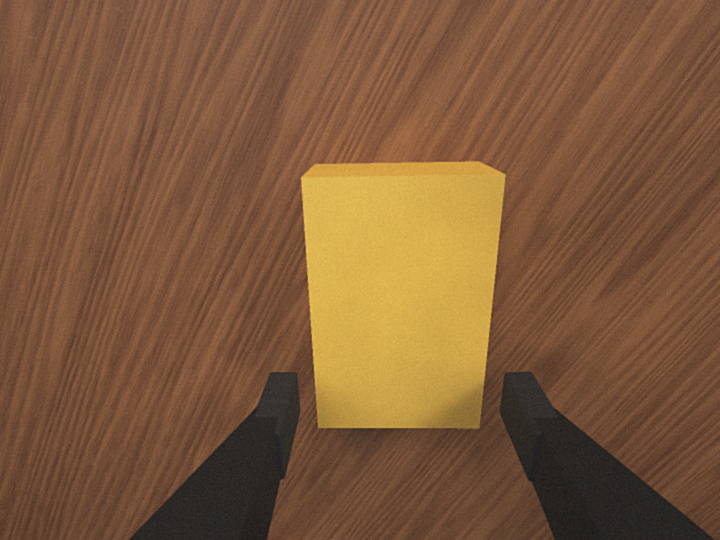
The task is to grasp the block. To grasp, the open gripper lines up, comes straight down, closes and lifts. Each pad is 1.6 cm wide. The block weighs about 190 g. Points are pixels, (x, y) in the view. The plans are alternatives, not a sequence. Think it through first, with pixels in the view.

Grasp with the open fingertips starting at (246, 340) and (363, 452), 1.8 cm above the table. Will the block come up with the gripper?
Way in: clear.
The fingers overlap it by 1.6 cm from their tips.
They meet a corner or a slope.
That's too steep for friction to hold.
Answer: No.

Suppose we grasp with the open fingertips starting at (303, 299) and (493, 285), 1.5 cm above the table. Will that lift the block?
Way in: clear.
The fingers overlap it by 1.9 cm from their tips.
Width at the pads: 6.3 cm
Once gripped, the pads press on it head-on.
Weight: about 190 g
Center of mass: (397, 296), 0.1 cm horizontally from the middle of where it's gripped
The pads can hold that.
Answer: Yes

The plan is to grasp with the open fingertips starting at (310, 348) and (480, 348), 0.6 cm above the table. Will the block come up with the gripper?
Way in: clear.
The fingers overlap it by 2.8 cm from their tips.
Width at the pads: 6.2 cm
Once gripped, the pads press on it head-on.
Weight: about 190 g
Center of mass: (397, 296), 3.0 cm horizontally from the middle of where it's gripped
The pads can hold that.
Answer: Yes
